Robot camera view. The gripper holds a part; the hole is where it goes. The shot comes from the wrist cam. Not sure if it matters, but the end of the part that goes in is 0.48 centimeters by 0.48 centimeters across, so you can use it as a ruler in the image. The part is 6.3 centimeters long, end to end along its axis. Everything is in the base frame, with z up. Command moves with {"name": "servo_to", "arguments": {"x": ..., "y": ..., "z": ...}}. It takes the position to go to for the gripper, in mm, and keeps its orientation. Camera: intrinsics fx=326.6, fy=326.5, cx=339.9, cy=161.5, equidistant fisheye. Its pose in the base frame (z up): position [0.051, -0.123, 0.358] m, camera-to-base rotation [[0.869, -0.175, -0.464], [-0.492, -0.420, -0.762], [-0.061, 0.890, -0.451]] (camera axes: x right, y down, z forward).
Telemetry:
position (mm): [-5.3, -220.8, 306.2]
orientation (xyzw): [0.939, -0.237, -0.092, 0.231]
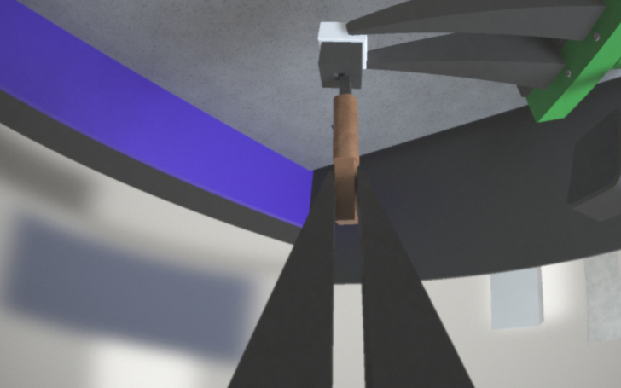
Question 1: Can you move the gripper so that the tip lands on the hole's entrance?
{"name": "servo_to", "arguments": {"x": -6.6, "y": -218.8, "z": 305.9}}

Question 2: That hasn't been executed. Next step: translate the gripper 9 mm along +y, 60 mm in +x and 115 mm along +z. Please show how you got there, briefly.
Now at [-5.3, -220.8, 306.2]
Move by [60.0, 9.0, 115.0]
x: -5.3 + 60.0 = 54.7
y: -220.8 + 9.0 = -211.8
z: 306.2 + 115.0 = 421.2
So: {"name": "servo_to", "arguments": {"x": 54.7, "y": -211.8, "z": 421.2}}
